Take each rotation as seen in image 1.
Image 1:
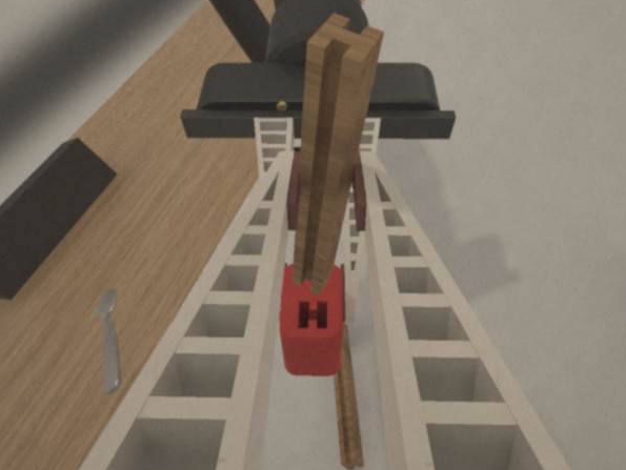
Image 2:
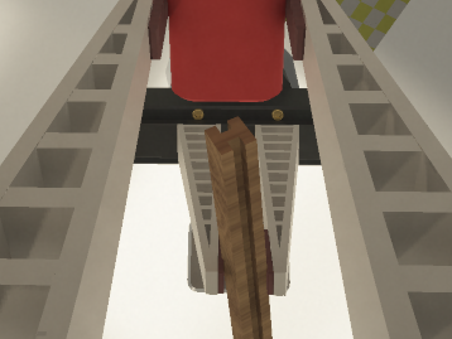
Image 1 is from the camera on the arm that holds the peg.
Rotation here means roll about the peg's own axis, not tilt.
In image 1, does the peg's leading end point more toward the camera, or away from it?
Away
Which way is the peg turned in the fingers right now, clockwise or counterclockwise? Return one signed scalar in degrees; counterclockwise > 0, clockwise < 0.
-27
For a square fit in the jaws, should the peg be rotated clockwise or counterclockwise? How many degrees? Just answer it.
Counterclockwise, 27°
